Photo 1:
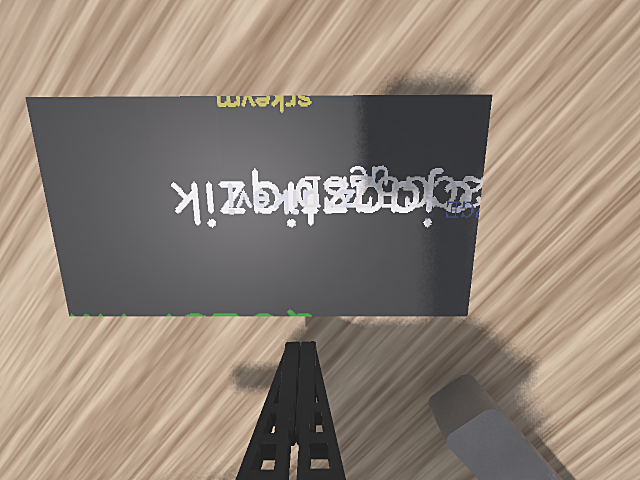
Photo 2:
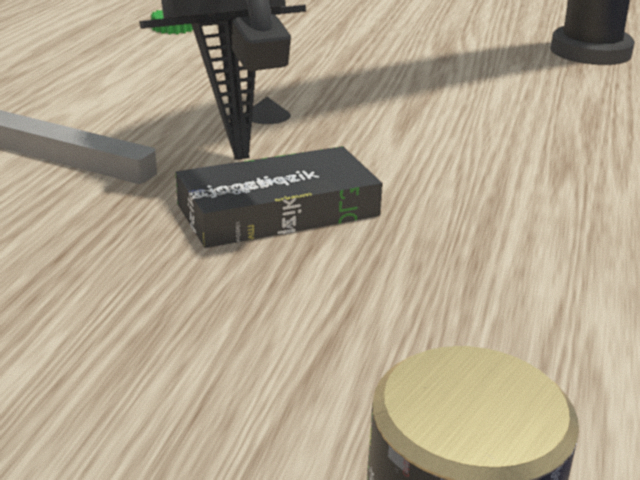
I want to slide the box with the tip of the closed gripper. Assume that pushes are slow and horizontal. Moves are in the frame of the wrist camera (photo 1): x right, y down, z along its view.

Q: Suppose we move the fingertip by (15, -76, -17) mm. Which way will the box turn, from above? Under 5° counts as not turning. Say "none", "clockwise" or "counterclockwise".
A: counterclockwise

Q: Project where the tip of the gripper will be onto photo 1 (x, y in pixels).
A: (344, 125)

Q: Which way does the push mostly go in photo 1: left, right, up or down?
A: up
